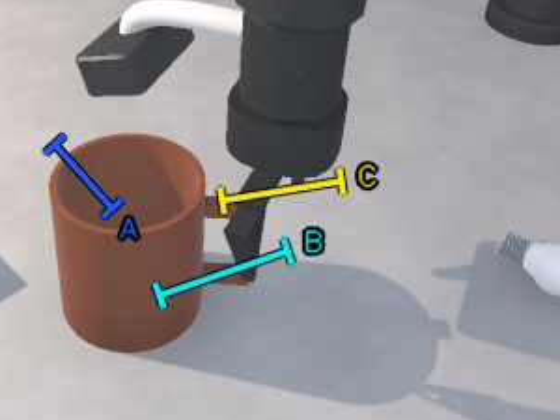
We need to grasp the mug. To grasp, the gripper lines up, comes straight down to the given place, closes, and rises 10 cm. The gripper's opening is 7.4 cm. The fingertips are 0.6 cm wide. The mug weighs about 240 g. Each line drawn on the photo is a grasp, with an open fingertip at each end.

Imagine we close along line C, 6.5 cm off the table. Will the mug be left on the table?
Yes
